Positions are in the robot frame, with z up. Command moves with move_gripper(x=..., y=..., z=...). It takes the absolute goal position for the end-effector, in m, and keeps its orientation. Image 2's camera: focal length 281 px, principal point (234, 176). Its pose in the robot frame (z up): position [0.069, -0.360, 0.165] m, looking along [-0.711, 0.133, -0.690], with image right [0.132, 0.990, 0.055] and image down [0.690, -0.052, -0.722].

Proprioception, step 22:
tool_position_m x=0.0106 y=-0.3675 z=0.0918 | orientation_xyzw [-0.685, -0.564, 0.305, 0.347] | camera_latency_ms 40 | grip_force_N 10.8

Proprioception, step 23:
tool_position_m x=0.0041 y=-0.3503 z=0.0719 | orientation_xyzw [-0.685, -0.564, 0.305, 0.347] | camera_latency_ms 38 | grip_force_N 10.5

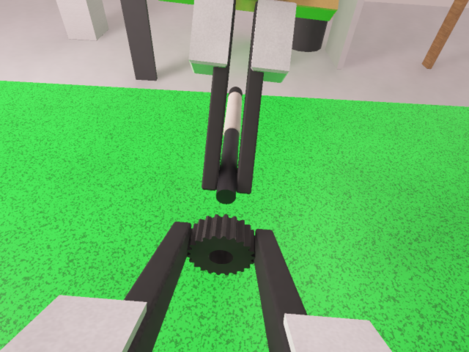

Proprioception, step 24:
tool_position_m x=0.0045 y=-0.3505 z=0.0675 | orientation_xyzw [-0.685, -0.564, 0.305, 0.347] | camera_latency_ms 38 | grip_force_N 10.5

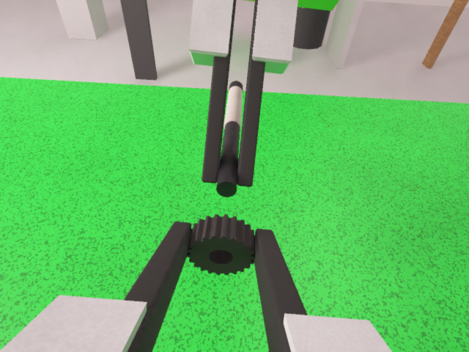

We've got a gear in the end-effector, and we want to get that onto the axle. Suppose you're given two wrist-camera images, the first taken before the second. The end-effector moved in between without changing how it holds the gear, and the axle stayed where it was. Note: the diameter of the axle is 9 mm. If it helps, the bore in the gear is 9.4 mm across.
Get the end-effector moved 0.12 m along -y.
move_gripper(x=0.0045, y=-0.4705, z=0.0675)
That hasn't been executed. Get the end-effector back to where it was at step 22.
move_gripper(x=0.0106, y=-0.3675, z=0.0918)
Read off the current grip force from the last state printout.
10.5 N
